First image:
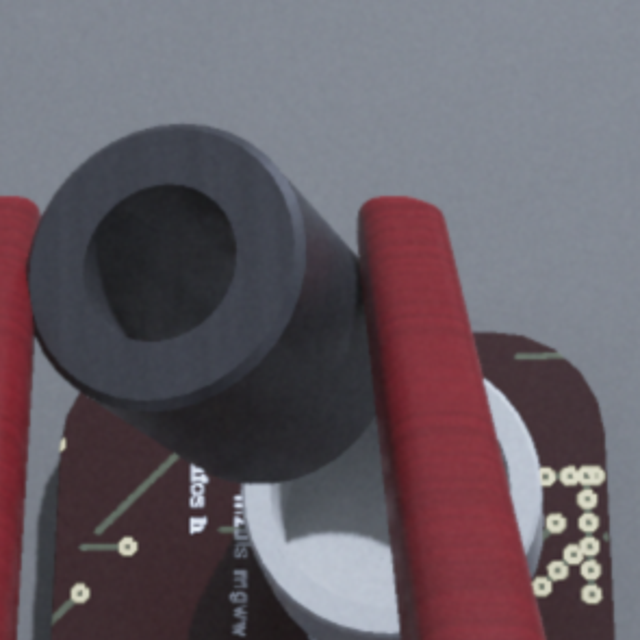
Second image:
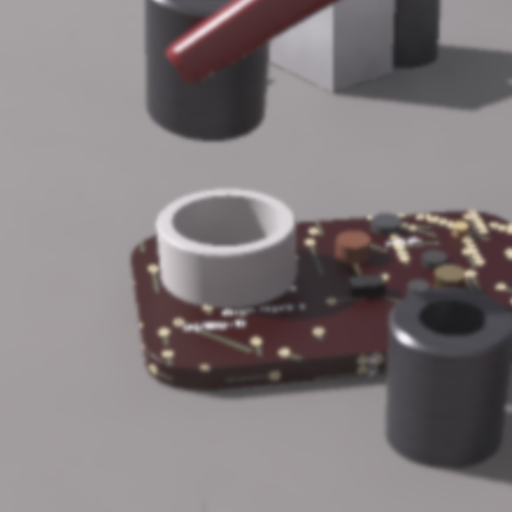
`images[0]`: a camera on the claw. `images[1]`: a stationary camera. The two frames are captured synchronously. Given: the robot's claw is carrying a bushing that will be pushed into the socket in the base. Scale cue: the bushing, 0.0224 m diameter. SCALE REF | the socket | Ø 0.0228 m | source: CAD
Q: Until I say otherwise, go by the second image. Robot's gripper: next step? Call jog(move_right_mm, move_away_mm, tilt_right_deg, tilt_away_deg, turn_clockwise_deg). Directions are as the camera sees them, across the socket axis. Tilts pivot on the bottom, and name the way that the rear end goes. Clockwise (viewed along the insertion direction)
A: jog(2.9, 8.4, -5, 11, 0)
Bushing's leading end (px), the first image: [266, 354]
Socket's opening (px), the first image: [389, 488]
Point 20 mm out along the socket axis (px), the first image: [371, 422]
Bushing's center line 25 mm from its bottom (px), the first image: [159, 262]
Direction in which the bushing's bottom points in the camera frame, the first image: [0.36, 0.30, 0.88]
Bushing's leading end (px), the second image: [205, 106]
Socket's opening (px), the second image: [226, 220]
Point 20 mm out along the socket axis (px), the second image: [222, 127]
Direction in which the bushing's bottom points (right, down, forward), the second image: [-0.14, 0.63, 0.76]
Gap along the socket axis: 27.9 mm
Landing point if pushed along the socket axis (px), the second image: [213, 240]
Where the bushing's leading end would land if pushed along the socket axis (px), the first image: [304, 453]
